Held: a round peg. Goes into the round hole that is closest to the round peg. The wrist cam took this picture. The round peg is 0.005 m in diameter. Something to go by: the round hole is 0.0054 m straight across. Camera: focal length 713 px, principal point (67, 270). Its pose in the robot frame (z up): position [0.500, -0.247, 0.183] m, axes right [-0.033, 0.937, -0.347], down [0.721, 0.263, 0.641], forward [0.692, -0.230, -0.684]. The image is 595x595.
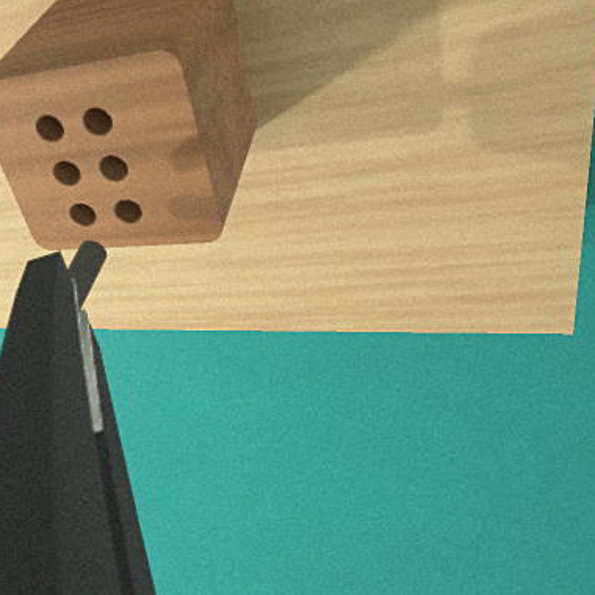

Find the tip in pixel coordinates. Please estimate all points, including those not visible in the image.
(93, 251)
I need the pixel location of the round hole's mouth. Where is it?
(128, 211)
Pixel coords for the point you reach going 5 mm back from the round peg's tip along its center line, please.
(83, 270)
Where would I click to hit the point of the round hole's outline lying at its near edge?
(133, 201)
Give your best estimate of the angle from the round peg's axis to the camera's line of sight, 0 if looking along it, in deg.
44 degrees
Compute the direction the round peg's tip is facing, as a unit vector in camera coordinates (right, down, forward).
[0.35, -0.64, 0.68]
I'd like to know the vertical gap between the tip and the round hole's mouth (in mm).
13.4 mm
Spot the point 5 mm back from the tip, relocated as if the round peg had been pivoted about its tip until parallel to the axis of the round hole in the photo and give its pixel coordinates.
(83, 270)
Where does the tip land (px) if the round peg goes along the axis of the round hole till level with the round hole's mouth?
(116, 206)
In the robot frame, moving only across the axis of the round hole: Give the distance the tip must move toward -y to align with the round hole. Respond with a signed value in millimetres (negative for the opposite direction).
-2.3
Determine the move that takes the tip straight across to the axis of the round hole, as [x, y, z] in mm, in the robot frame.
[0.4, 2.3, 0.0]
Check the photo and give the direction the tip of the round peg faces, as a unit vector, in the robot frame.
[0.00, 0.00, -1.00]
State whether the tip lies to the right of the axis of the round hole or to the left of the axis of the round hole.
Left
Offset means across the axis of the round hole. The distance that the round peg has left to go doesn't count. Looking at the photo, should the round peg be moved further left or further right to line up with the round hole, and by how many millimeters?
Further right, 2.3 mm
